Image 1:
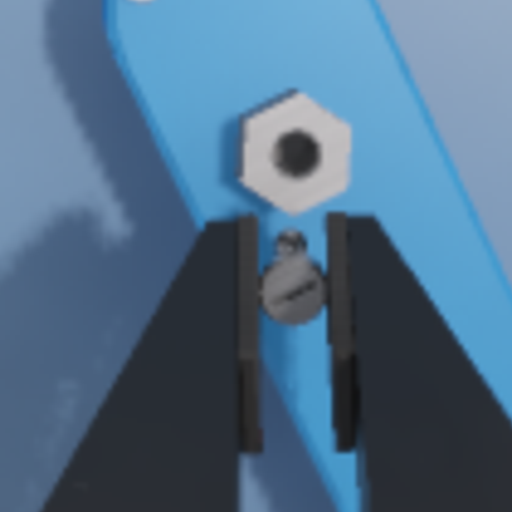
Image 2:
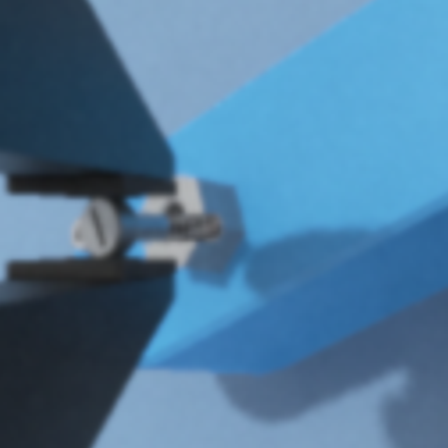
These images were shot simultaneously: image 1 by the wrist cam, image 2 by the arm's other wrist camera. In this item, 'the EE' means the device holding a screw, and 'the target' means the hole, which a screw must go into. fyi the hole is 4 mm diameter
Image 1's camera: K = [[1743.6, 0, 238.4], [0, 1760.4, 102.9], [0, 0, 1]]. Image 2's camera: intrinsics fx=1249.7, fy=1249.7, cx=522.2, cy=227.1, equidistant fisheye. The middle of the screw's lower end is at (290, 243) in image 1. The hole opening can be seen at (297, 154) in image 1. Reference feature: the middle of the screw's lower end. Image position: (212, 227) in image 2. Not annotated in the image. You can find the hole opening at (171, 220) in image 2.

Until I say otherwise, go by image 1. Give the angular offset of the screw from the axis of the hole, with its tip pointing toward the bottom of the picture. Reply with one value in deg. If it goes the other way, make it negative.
-4.3
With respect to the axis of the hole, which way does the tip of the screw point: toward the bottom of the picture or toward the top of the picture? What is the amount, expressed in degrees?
up, 4.3 degrees
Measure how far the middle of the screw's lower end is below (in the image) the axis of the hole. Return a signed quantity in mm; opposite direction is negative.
7.8
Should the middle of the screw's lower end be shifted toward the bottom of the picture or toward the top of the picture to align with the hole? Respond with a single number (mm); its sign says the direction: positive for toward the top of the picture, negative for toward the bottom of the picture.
7.8
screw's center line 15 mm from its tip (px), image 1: (293, 289)
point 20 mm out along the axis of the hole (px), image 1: (330, 185)
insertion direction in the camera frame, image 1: [-0.10, -0.09, 0.99]
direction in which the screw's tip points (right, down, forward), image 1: [0.02, -0.16, 0.99]
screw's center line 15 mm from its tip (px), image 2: (107, 227)
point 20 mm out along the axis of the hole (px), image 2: (21, 194)
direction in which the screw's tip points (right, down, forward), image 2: [0.45, 0.00, 0.89]
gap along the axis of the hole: 1.3 mm
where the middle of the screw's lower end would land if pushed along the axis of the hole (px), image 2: (221, 229)
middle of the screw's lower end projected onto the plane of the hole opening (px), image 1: (288, 241)
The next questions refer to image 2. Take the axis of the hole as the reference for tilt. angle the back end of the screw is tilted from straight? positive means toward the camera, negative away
+4.9°
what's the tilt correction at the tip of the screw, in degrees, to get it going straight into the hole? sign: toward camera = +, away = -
+4.9°
